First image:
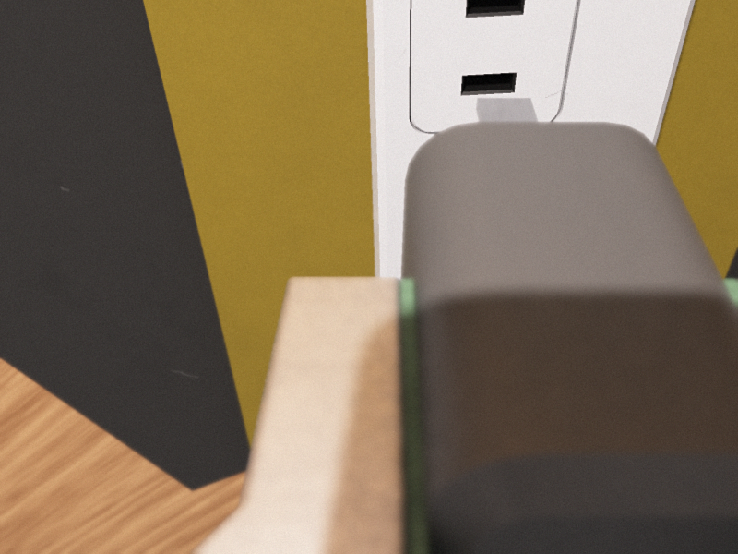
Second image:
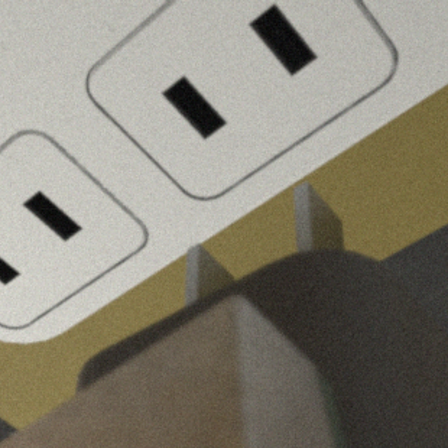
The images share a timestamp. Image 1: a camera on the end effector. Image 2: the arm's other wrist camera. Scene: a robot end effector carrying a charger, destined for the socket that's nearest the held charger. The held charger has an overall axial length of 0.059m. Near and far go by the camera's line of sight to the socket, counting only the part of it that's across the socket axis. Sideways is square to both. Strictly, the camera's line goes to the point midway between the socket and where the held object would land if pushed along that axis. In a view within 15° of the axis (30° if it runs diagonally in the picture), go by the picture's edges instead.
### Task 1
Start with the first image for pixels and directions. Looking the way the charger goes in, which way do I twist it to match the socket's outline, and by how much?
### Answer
Counterclockwise, 2°
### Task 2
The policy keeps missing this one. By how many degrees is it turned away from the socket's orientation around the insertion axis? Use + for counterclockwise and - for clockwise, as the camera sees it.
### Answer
-2°
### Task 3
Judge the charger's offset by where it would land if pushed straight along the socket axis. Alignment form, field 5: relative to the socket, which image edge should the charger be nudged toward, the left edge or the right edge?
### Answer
Right edge
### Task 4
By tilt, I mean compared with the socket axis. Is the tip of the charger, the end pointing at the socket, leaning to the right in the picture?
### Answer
Yes
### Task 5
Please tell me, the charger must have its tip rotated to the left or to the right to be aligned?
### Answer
To the left.
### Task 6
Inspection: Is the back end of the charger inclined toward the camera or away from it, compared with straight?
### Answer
The back end is inclined 4° toward the camera.
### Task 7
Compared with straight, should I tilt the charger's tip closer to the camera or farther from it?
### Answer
Closer to the camera.
